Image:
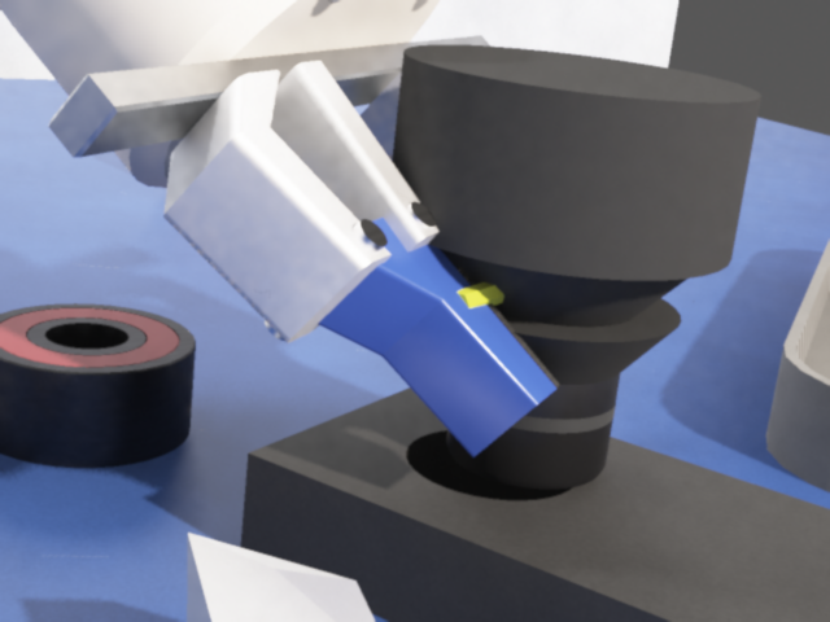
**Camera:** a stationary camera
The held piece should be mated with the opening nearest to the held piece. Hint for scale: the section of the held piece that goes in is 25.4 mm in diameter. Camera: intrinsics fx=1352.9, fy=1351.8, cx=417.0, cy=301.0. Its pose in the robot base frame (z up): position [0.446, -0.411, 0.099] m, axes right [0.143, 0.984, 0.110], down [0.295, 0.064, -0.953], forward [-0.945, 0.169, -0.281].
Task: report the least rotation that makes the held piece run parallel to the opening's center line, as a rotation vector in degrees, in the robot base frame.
[0, 0, 0]
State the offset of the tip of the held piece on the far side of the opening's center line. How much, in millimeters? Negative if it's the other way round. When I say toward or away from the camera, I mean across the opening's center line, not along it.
3.1
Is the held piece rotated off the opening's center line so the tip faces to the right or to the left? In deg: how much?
0°
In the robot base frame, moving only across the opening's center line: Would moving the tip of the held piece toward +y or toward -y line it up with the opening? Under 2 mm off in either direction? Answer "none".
-y
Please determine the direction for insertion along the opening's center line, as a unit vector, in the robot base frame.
[0.00, 0.00, -1.00]
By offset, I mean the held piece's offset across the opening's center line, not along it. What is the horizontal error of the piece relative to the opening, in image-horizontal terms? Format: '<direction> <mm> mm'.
right 4.9 mm
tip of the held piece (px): [524, 456]
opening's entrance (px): [492, 462]
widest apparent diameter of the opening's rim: 174 px
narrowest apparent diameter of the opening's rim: 67 px
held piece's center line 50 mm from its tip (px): [569, 145]
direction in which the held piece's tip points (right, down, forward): [-0.11, 0.95, 0.28]
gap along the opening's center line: 0.6 mm
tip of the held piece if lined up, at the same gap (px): [492, 459]
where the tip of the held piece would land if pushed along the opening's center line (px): [524, 460]
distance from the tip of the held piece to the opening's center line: 5.8 mm
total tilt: 0°
